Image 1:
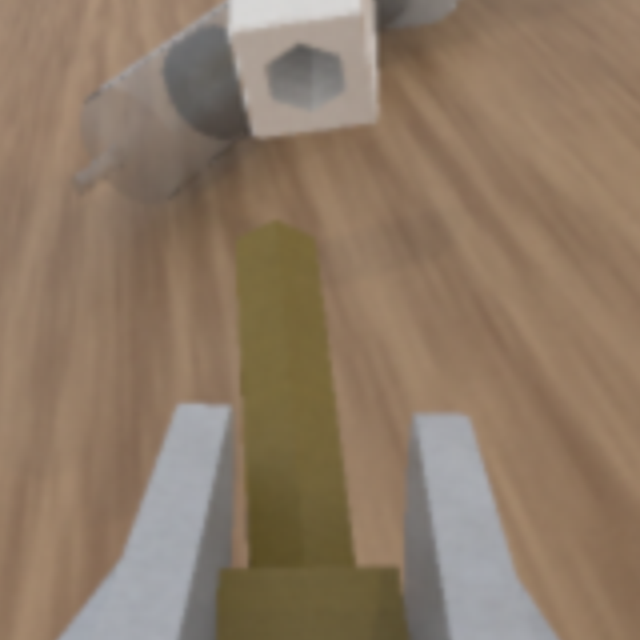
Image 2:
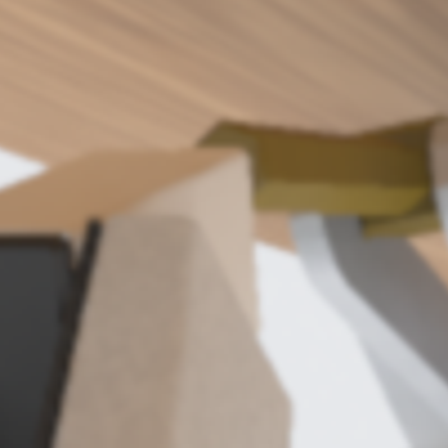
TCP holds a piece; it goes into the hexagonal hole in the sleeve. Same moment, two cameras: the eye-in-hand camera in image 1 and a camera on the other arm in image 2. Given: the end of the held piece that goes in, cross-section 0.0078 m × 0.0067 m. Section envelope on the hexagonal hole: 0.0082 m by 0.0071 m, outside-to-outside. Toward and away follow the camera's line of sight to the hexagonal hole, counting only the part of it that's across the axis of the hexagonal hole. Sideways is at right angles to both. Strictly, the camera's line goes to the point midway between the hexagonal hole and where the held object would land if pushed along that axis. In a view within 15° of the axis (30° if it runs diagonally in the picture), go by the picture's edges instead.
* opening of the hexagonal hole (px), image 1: [305, 78]
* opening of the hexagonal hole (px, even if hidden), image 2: [174, 243]
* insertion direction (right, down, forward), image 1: [0.05, -0.70, 0.71]

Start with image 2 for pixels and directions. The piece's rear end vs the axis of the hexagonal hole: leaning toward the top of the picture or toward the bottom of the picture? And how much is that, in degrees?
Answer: 12 degrees down
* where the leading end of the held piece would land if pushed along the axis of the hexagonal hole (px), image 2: [132, 212]
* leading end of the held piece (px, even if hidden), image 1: [275, 255]
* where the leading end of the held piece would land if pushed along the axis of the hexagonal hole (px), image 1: [277, 101]
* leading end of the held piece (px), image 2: [227, 165]
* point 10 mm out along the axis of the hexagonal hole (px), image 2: [220, 217]

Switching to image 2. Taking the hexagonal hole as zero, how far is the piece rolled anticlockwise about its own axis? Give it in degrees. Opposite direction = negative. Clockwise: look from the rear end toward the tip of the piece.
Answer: -10
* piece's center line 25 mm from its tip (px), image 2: [337, 173]
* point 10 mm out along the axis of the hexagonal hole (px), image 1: [305, 147]

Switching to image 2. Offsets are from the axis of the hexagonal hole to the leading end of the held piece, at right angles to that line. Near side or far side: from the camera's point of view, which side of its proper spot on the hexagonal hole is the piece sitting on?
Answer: Far side

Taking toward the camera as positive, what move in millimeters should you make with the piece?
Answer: 1.8 mm

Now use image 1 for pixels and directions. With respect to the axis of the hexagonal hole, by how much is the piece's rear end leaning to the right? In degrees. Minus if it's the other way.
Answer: 3

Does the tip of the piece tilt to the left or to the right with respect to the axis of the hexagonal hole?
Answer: left
